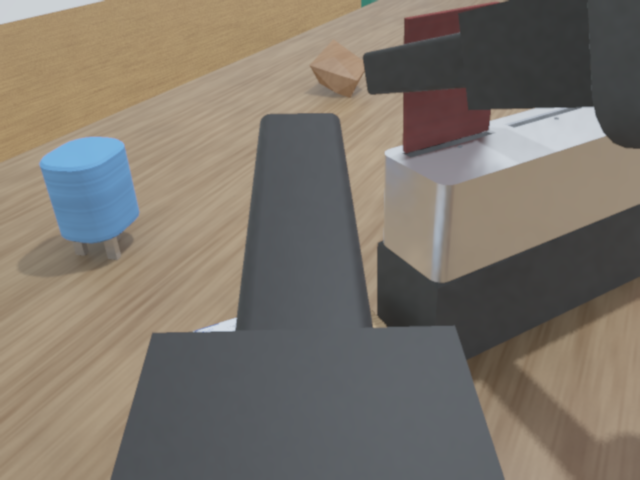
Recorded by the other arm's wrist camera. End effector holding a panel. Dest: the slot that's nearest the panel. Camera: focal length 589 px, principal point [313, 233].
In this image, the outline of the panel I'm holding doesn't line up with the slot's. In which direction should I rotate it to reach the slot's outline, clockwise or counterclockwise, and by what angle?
Counterclockwise, 3°.
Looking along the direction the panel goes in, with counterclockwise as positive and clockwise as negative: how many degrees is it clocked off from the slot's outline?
-3°
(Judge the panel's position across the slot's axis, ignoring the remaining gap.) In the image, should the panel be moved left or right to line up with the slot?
Right
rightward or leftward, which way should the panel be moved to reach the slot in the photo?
rightward
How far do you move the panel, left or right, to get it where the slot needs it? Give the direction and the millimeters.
1.5 mm right
